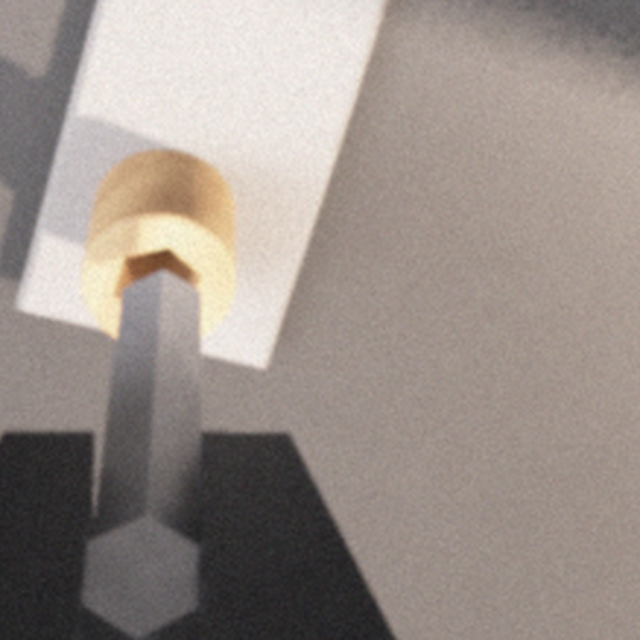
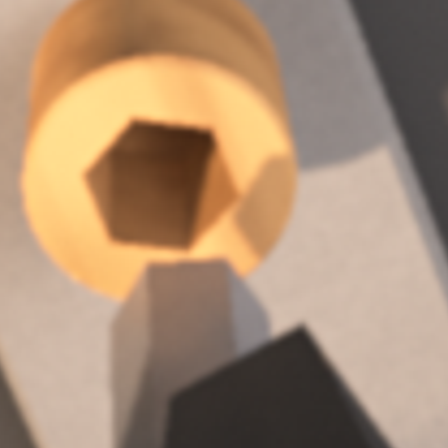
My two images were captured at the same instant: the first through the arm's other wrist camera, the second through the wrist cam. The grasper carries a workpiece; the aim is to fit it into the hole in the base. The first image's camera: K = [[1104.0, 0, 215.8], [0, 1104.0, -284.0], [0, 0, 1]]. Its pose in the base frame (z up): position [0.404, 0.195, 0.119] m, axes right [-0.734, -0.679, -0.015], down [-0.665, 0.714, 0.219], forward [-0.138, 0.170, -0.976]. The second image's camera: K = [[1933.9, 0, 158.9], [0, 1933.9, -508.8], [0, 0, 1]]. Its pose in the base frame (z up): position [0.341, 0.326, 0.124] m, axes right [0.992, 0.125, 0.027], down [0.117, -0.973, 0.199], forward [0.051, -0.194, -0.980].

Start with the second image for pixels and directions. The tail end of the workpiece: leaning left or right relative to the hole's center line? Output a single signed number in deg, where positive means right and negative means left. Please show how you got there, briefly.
Tip at (189, 313)
10 mm back along its center line: (198, 436)
If it were straight, that would be at (197, 430)
The difference has a component of 1.2 px right
At about 19.01 px/mm, that's 1.2 / 19.01 = 0.1 mm
Its tail end leans asin(0.1 / 10) = 1° that way, so its tip points left
Answer: +1
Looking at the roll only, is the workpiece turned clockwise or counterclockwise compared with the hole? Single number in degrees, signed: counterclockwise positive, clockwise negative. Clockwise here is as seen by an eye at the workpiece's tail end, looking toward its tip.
+12
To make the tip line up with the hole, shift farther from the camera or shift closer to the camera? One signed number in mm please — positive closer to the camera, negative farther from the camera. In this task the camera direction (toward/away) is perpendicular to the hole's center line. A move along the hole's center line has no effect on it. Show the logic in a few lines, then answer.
The second image: tip at (189, 313), hole at (161, 185)
The first image: tip at (161, 306), hole at (157, 285)
Let g be the gap along the axis, d the offset away from the second image's camera, and s the offset to the right in the second image
s ≈ 1.2 mm
In the second image it looks 7.0 mm out along the axis: 0.52 g + 0.85 d - 0.01 s = 7.0
In the first image it looks 1.8 mm out along the axis: 0.64 g - 0.68 d - 0.35 s = 1.8
Solving: g = 7.4 mm, d = 3.7 mm
Answer: +3.7
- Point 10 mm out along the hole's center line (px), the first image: (150, 358)
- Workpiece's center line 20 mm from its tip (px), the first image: (149, 480)
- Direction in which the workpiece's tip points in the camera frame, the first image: [0.00, -0.19, 0.98]
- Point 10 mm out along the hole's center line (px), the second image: (166, 284)
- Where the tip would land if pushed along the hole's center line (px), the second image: (184, 239)
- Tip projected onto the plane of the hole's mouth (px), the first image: (166, 254)
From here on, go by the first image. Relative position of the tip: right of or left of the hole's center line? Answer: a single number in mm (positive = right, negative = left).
+0.6
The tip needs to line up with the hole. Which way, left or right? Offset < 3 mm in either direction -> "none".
none
